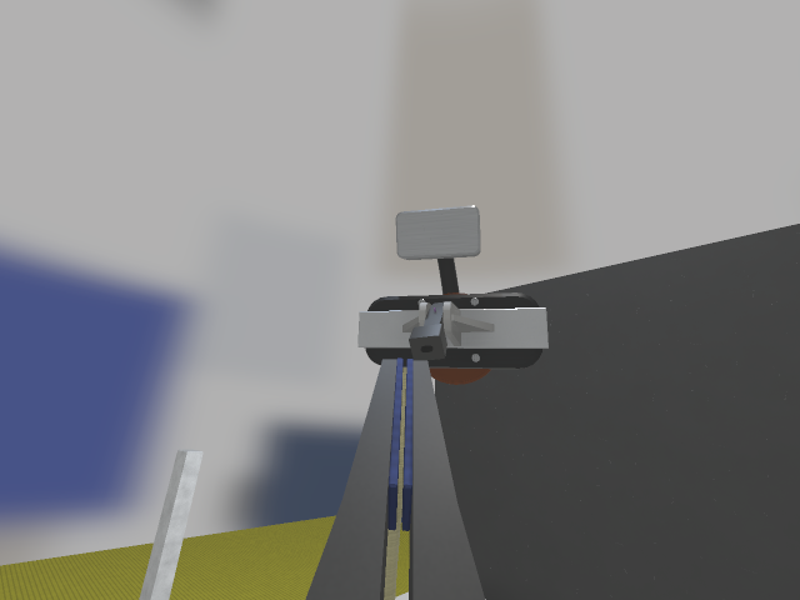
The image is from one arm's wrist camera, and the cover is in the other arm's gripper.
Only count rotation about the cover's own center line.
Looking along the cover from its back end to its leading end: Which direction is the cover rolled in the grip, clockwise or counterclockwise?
clockwise

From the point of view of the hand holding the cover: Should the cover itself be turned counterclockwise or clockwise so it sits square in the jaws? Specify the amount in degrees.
7.0° counterclockwise
